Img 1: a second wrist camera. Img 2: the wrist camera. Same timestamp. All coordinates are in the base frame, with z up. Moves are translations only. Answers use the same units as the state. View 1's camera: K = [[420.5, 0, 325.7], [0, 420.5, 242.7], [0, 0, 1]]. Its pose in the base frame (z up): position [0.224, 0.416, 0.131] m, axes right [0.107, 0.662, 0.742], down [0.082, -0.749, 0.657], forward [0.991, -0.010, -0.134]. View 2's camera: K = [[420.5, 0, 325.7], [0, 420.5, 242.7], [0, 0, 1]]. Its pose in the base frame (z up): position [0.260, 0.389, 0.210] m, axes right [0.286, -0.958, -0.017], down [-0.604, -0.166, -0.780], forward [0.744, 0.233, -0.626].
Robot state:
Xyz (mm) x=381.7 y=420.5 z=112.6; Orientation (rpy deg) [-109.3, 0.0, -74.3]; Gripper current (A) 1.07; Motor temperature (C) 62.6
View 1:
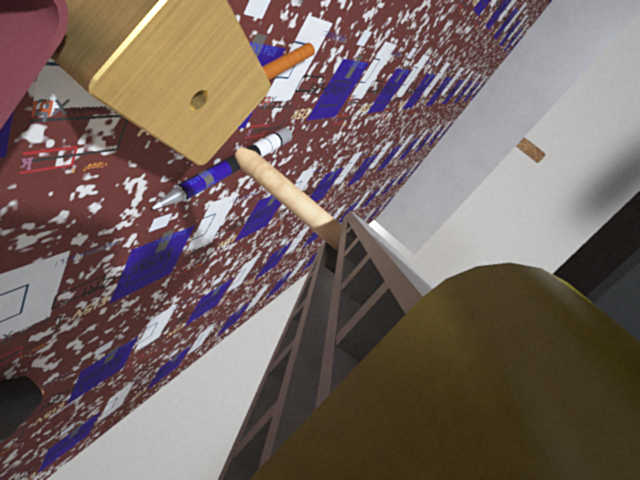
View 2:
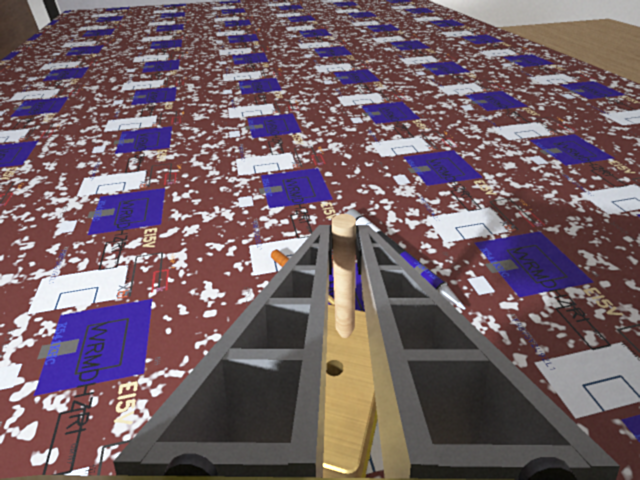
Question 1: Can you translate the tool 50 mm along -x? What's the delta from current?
x=-50.0 y=0.0 z=0.0

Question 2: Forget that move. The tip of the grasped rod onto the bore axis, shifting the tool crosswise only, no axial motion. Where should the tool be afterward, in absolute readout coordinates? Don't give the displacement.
x=380.5 y=425.4 z=112.6
